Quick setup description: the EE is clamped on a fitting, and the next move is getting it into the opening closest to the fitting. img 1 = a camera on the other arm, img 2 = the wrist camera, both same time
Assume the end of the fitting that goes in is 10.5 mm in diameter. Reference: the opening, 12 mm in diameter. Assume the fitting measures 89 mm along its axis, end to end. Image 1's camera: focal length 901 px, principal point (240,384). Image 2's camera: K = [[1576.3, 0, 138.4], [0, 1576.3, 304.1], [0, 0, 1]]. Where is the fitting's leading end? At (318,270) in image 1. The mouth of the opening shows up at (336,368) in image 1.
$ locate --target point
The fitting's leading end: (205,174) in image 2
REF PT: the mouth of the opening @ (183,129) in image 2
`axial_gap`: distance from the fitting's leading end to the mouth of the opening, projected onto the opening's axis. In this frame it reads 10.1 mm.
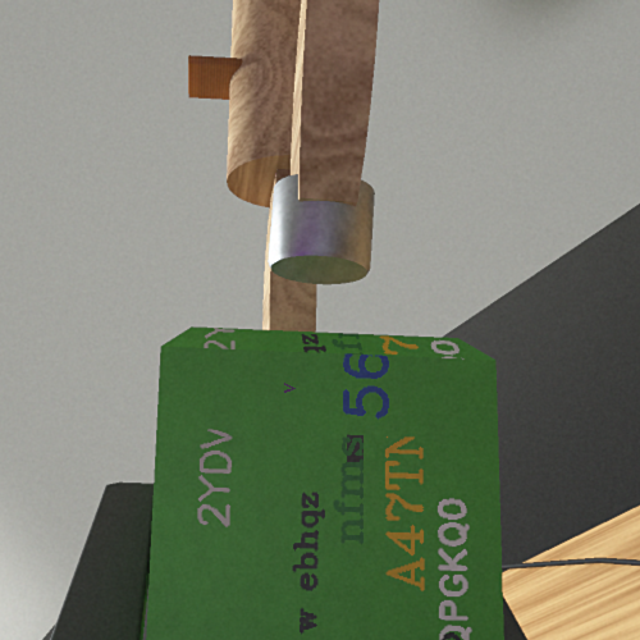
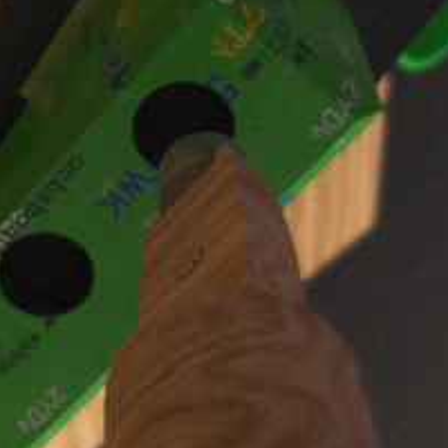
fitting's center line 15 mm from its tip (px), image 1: (327,134)
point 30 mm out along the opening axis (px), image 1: (338,98)
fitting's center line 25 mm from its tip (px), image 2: (217,277)
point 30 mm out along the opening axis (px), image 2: (196,258)
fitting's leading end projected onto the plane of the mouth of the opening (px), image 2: (200,135)
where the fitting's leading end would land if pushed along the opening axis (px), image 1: (317,366)

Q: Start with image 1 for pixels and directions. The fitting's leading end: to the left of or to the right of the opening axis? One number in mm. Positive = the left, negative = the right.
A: 1.9

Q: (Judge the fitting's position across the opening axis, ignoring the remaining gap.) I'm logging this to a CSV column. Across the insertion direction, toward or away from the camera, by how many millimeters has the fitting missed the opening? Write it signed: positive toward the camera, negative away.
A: 0.9

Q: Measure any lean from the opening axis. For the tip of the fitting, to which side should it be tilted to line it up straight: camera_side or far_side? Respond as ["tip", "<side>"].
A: ["tip", "camera_side"]

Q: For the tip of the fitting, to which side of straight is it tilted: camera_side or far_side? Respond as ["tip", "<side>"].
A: ["tip", "far_side"]

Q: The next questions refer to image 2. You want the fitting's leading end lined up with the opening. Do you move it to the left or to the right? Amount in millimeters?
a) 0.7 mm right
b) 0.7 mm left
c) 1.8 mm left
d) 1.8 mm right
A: c

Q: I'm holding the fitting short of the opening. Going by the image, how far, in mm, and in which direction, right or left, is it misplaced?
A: 1.8 mm, right
